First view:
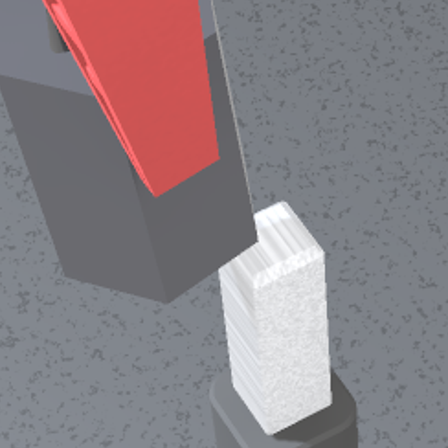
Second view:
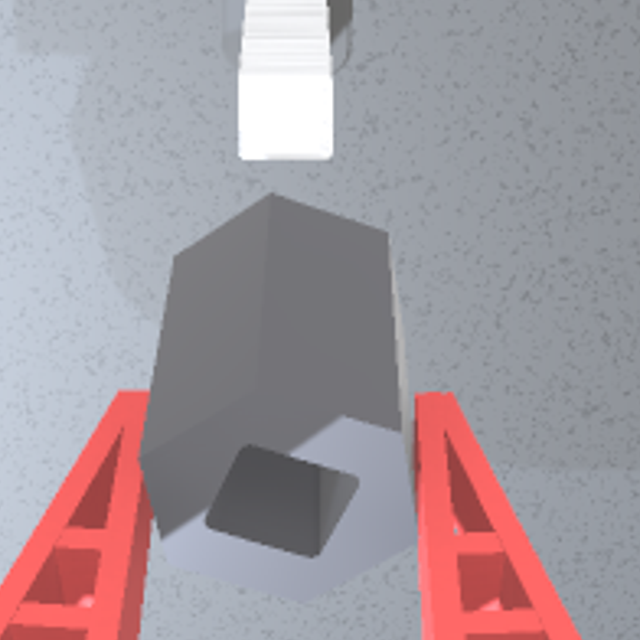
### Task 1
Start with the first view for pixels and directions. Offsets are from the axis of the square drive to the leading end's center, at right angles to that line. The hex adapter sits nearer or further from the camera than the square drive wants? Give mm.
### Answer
Nearer, 5.5 mm.

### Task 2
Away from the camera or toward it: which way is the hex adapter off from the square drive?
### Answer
toward

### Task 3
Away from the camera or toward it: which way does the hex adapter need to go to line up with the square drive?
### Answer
away

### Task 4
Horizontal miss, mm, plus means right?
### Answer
-11.9 mm

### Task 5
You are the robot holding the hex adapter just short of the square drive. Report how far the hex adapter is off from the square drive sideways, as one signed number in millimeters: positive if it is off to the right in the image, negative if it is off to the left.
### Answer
-11.9 mm

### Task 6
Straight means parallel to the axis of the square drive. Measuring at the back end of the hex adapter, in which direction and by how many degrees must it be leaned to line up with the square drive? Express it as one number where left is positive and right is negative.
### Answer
-4°

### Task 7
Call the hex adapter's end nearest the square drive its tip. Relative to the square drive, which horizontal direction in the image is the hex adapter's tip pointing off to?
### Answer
Right

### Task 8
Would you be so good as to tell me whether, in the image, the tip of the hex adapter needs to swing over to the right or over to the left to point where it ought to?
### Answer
It needs to swing 4° over to the left.

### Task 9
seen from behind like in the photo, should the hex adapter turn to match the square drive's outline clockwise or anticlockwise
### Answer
anticlockwise

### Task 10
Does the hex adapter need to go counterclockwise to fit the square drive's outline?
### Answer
Yes
